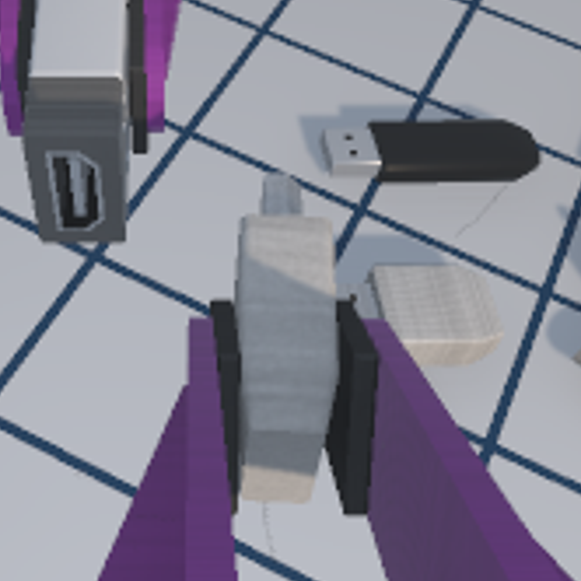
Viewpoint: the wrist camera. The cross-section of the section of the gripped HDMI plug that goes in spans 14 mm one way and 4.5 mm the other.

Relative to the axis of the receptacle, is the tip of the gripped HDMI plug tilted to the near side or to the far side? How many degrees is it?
Far side, 2 degrees
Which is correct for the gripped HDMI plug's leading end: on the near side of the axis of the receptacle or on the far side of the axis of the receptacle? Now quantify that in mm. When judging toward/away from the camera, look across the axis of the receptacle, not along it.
Near side, 6.0 mm
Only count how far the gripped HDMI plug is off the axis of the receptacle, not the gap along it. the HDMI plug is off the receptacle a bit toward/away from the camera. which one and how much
toward, 6.0 mm
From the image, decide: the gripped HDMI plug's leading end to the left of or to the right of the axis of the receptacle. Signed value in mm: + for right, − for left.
25.2
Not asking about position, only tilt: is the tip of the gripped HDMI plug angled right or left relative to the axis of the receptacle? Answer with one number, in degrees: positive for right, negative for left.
3
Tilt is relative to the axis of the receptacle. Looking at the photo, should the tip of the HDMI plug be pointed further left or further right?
It should be pointed further left.
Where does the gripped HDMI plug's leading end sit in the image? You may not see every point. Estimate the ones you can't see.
[278, 212]
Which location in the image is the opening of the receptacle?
[77, 193]
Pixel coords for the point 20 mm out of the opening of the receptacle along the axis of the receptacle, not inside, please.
[67, 324]
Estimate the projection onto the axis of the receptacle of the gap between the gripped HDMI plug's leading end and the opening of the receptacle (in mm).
7.6 mm
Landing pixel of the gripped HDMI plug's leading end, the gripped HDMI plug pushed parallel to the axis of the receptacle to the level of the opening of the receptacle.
[275, 164]
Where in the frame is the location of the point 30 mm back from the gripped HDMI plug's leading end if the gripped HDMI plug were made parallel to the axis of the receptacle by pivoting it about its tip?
[291, 436]
